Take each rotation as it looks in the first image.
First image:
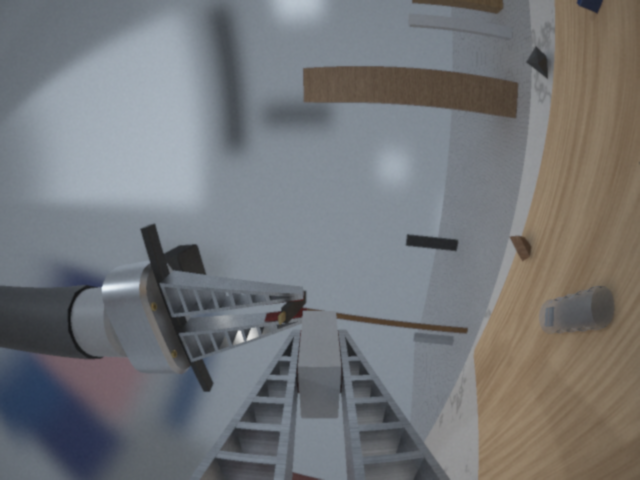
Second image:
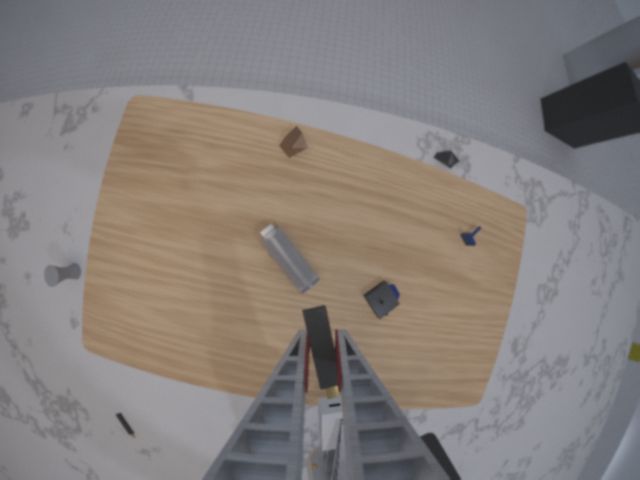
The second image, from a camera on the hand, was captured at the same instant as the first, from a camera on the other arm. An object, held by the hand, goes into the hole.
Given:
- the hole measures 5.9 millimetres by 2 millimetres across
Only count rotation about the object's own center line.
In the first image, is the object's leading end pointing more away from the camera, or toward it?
Toward
